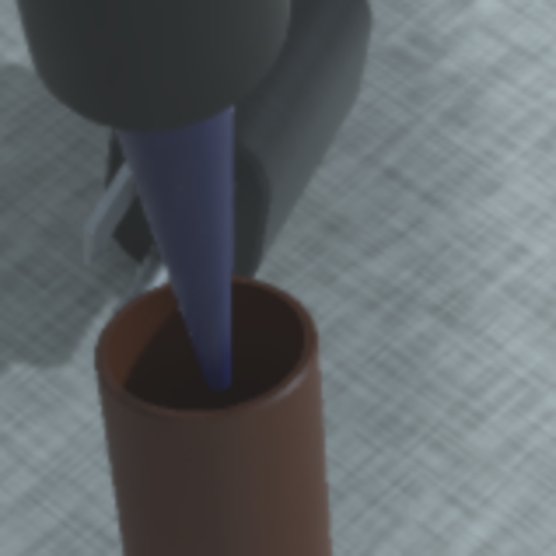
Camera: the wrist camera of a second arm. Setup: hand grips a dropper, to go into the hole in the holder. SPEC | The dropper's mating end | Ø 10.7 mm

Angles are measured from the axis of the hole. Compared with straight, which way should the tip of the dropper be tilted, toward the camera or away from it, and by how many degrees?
Toward the camera, 21°

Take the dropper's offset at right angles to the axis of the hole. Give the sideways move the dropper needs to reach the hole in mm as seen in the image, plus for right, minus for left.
-0.9 mm

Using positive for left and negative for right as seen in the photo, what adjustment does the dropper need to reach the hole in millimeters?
+0.9 mm

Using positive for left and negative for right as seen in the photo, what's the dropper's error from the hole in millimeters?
-0.9 mm

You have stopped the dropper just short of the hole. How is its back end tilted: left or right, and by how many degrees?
Left, 2°

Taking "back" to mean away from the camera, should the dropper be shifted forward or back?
back

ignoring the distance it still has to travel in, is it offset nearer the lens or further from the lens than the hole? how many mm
nearer the lens, 5.8 mm
